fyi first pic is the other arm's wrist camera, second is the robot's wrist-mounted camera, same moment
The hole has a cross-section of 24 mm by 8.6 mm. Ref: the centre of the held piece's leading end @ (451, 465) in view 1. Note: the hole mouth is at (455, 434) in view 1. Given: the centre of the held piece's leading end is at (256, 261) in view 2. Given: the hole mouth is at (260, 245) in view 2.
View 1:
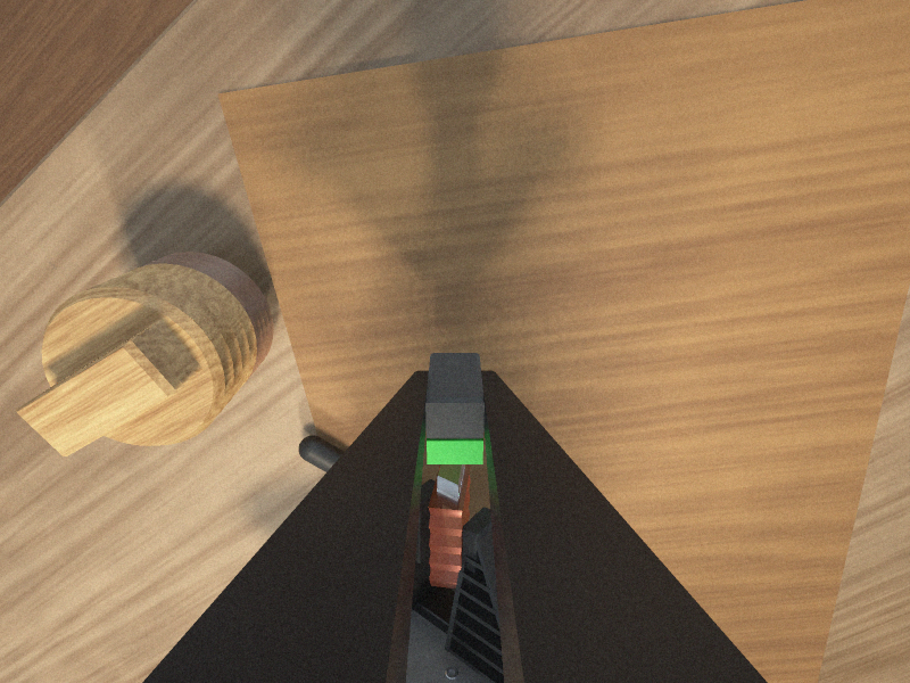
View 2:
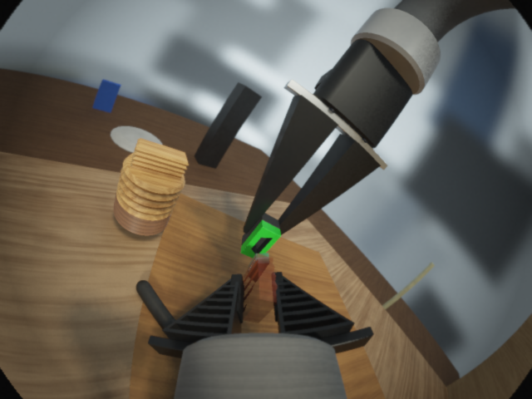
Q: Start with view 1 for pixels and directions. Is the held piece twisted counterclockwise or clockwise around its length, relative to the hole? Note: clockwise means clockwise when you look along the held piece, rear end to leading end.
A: Counterclockwise
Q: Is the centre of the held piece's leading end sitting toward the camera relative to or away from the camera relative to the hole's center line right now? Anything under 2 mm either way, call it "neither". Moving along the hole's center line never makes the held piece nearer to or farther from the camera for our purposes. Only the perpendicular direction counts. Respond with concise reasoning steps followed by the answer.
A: View 1: leading end at (451, 465), hole at (455, 434)
View 2: leading end at (256, 261), hole at (260, 245)
Let g be the gap along the axis, d the offset away from view 1's camera, and s the offset to the right in view 1
s ≈ -1.3 mm
In view 1 it looks 11.0 mm out along the axis: 0.82 g - 0.58 d = 11.0
In view 2 it looks 12.0 mm out along the axis: 0.67 g + 0.61 d + 0.42 s = 12.0
Solving: g = 15.7 mm, d = 3.3 mm
Answer: Away
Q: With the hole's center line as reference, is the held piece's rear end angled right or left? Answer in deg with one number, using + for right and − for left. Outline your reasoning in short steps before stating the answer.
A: Leading end at (451, 465)
30 mm back along its center line: (450, 530)
If it were straight, that would be at (451, 527)
The difference has a component of 0.8 px left
At about 2.57 px/mm, that's 0.8 / 2.57 = 0.3 mm
Its rear end leans asin(0.3 / 30) = 1° that way, so its leading end points right
Answer: -1
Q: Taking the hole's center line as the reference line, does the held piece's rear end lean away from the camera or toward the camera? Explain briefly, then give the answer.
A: Leading end at (451, 465)
30 mm back along its center line: (450, 530)
If it were straight, that would be at (451, 527)
The difference has a component of 3.6 px toward the camera
At about 1.96 px/mm, that's 3.6 / 1.96 = 1.8 mm
Its rear end leans asin(1.8 / 30) = 3° that way, so its leading end points away from the camera
Answer: Toward
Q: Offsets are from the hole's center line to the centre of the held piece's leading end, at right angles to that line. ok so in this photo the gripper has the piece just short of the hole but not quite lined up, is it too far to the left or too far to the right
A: too far to the left
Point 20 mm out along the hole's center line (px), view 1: (455, 480)
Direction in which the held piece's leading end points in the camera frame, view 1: [0.01, -0.93, -0.36]
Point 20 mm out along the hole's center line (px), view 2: (260, 263)
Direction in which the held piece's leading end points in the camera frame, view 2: [-0.07, -0.43, 0.90]
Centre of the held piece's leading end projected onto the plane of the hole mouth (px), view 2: (256, 247)
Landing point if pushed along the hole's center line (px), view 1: (451, 428)
